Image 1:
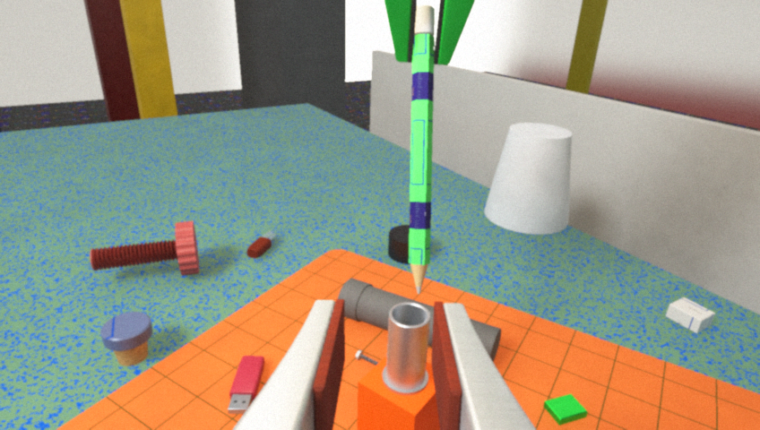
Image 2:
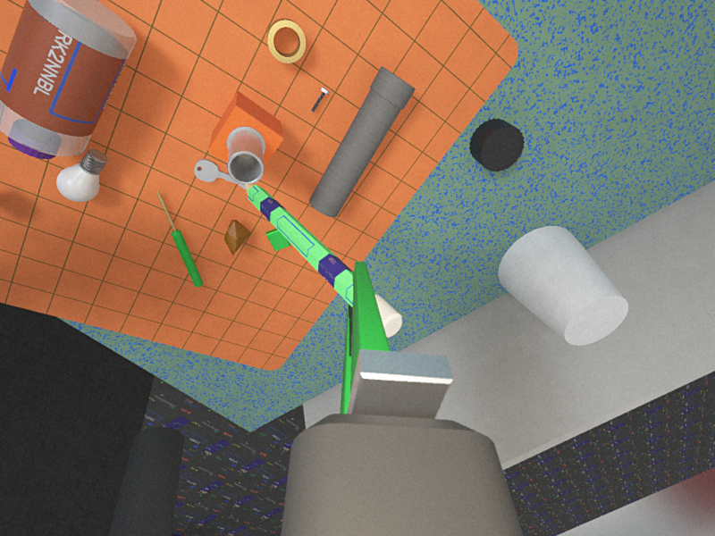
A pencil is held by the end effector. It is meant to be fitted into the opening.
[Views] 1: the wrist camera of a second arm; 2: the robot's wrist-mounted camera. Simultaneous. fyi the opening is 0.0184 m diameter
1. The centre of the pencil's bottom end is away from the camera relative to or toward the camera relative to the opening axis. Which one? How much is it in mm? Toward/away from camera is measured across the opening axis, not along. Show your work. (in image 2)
Image 2: leading end at (245, 183), opening at (245, 168)
Image 1: leading end at (418, 293), opening at (409, 314)
Let g be the gap along the axis, d the offset away from image 2's camera, and s the offset to the right in image 2
s ≈ 0.2 mm
In image 2 it looks 8.7 mm out along the axis: 0.38 g + 0.92 d = 8.7
In image 1 it looks 10.8 mm out along the axis: 0.81 g - 0.02 d + 0.59 s = 10.8
Solving: g = 13.3 mm, d = 4.0 mm
=> away, 4.0 mm
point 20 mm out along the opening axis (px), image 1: (412, 282)
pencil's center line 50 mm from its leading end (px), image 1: (420, 196)
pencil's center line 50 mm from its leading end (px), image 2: (280, 218)
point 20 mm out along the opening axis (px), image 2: (245, 182)
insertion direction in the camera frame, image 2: [-0.21, -0.59, 0.78]
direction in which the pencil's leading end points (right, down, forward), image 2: [-0.55, -0.50, 0.66]
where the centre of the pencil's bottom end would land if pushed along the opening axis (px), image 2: (245, 174)
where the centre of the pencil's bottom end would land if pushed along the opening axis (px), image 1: (417, 314)
